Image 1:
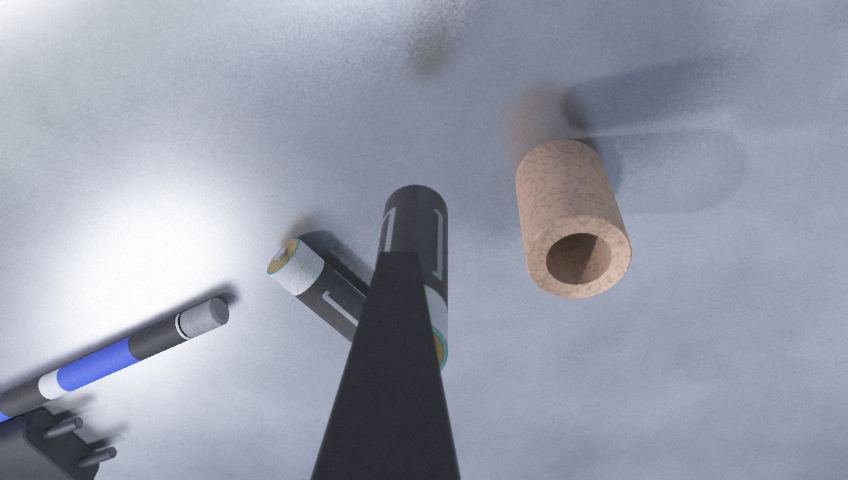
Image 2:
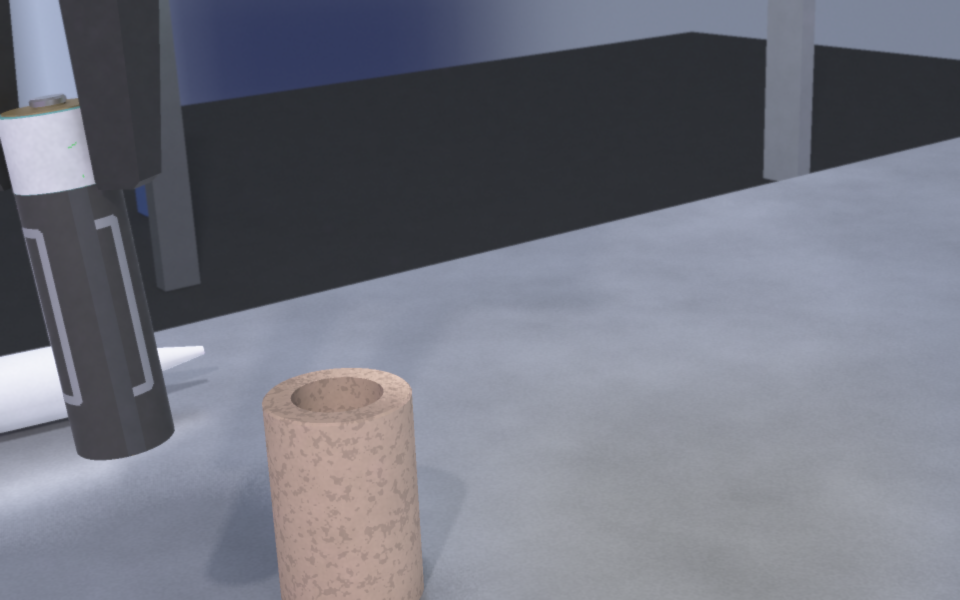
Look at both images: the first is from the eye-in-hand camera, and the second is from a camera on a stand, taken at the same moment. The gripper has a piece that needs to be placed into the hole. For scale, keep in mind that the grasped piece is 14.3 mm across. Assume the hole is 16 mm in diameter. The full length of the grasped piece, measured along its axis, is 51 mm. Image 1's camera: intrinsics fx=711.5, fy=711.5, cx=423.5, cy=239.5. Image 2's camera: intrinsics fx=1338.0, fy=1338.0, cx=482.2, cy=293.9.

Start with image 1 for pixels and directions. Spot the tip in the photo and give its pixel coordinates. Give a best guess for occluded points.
x=415, y=212
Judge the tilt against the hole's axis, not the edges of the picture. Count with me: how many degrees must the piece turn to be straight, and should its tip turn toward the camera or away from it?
6 degrees, toward the camera.
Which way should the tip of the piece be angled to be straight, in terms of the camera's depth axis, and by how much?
Toward the camera, 6°
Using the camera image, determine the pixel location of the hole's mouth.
x=578, y=259
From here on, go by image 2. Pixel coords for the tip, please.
x=126, y=442
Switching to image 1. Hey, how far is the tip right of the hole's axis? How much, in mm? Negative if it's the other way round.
-36.9
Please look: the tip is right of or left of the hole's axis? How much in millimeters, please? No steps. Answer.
Left, 36.9 mm
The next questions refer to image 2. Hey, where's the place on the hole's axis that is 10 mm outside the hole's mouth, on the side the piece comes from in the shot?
x=332, y=339
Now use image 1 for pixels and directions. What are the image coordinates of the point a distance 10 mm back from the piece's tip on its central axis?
x=414, y=234
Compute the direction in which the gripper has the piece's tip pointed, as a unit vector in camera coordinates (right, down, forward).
[0.03, -0.49, 0.87]
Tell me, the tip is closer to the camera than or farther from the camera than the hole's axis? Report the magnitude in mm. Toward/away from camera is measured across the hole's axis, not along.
Closer, 23.0 mm
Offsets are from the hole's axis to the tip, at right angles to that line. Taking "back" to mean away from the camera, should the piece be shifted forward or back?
back
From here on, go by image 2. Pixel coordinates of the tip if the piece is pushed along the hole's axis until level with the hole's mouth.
x=132, y=487
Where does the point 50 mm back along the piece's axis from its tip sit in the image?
x=49, y=106
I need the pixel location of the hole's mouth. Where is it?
x=337, y=394
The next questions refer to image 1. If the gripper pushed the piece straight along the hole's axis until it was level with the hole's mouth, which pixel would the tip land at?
x=417, y=195
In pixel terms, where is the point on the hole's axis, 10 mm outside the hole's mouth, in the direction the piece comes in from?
x=584, y=285
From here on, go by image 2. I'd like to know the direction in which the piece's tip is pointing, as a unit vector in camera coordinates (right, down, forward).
[0.14, 0.95, 0.27]
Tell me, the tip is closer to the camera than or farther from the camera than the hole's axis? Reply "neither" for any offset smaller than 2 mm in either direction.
Closer
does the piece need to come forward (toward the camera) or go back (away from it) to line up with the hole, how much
back, 27.6 mm
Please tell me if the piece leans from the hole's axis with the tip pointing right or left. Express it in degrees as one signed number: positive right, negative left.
+5
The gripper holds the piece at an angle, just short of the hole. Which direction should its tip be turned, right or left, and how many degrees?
Left, 5 degrees
